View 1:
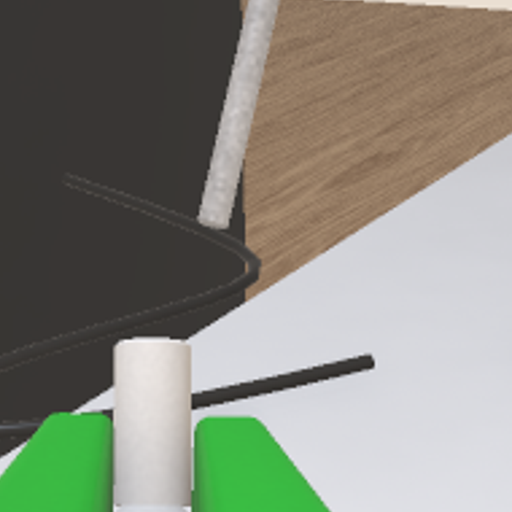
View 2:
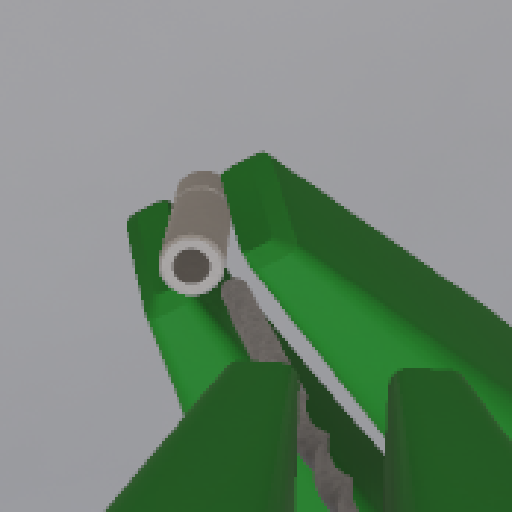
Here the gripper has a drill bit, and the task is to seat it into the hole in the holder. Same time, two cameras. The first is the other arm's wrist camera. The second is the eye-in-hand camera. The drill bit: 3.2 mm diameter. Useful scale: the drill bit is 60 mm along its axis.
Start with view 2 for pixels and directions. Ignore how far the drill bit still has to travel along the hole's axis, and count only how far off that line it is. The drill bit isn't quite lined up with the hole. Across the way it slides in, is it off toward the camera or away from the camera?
toward
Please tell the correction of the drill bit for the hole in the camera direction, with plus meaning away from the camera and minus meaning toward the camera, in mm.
+3 mm
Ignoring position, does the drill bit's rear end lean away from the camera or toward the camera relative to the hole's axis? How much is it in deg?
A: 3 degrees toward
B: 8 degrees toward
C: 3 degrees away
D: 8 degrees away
A
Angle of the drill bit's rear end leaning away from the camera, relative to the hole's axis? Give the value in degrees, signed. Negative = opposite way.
-3
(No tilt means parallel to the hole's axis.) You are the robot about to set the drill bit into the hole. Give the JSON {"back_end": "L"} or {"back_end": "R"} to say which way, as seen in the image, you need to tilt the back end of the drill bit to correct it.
{"back_end": "L"}
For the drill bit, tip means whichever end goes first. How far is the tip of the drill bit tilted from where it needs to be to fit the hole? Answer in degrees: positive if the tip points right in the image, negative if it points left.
-14°
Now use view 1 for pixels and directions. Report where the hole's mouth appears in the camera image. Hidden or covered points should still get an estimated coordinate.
(152, 342)
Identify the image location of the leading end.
(212, 226)
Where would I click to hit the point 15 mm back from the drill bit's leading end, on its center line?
(244, 87)
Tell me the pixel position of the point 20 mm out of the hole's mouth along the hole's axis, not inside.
(153, 151)
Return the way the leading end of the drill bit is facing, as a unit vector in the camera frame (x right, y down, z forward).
[-0.23, 0.96, -0.17]
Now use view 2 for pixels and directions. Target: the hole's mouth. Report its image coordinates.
(191, 266)
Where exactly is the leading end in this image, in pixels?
(233, 289)
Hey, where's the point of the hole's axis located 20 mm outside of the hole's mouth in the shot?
(176, 340)
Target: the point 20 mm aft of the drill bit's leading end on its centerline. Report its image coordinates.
(274, 367)
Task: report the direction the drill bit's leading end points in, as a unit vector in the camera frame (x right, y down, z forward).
[-0.25, -0.26, 0.93]
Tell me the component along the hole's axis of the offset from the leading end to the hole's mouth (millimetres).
12
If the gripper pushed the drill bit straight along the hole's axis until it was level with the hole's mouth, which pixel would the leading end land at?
(238, 248)
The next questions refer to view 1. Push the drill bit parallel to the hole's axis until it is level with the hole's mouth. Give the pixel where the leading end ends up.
(212, 342)
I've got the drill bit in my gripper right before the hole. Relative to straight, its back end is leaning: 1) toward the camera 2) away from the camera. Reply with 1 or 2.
1
